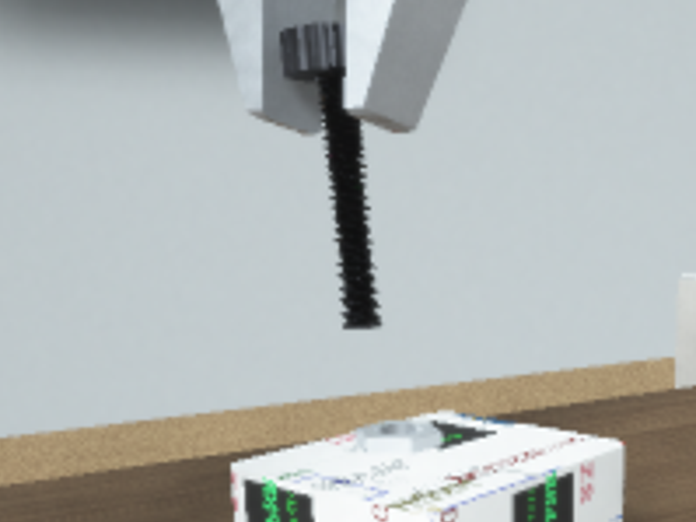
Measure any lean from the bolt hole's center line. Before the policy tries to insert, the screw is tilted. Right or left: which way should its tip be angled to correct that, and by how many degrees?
Left, 3 degrees
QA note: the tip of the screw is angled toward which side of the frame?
Right
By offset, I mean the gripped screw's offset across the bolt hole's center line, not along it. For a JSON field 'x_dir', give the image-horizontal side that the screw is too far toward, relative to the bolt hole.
left
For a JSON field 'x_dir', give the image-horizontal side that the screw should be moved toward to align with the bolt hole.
right
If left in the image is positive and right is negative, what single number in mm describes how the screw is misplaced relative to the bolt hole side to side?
+6 mm
